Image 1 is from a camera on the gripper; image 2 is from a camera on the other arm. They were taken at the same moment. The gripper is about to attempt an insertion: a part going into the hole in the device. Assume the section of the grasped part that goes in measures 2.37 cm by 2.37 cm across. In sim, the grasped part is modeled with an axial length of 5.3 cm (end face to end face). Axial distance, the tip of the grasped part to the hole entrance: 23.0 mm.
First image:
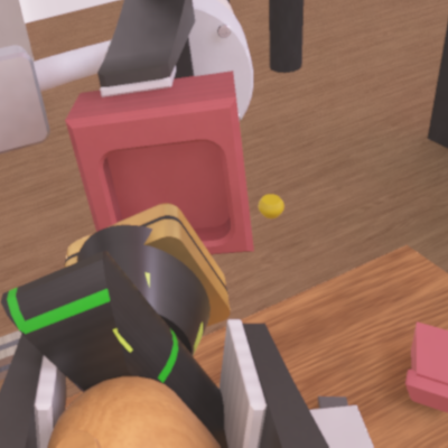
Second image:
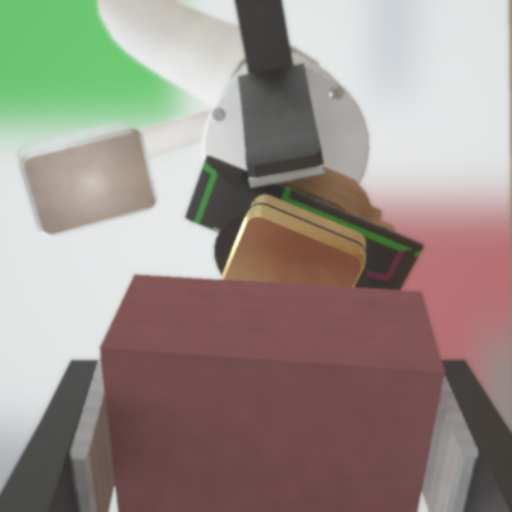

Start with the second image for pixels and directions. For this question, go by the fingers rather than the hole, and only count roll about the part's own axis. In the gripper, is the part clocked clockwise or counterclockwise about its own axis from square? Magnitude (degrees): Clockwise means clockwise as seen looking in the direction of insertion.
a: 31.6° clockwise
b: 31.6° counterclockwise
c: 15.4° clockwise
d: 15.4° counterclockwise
b
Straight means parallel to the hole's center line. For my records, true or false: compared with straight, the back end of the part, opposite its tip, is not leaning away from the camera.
False
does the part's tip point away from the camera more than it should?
no
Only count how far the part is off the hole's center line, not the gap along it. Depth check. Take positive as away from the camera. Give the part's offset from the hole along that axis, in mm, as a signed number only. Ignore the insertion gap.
-2.4
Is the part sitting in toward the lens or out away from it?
in
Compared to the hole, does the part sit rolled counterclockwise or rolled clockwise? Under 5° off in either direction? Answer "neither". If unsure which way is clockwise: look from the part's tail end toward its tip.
counterclockwise
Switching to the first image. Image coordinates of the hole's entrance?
(167, 199)
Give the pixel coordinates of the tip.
(147, 261)
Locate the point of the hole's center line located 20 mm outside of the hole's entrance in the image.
(161, 254)
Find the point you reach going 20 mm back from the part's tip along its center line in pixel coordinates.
(147, 348)
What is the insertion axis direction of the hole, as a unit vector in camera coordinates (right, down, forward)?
[0.12, -0.49, 0.86]
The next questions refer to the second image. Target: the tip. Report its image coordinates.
(285, 285)
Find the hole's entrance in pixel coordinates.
(285, 381)
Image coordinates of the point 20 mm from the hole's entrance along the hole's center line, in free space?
(289, 306)
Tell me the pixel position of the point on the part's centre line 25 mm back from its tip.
(300, 232)
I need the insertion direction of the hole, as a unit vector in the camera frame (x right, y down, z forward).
[-0.09, 0.42, -0.90]
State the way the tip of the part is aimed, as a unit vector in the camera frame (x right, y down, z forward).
[-0.18, 0.34, -0.92]
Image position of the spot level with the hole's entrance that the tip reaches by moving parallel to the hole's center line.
(280, 369)
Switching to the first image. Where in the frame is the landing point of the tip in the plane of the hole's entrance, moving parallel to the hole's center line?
(156, 197)
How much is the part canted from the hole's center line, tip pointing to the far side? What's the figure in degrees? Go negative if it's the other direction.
-4.3
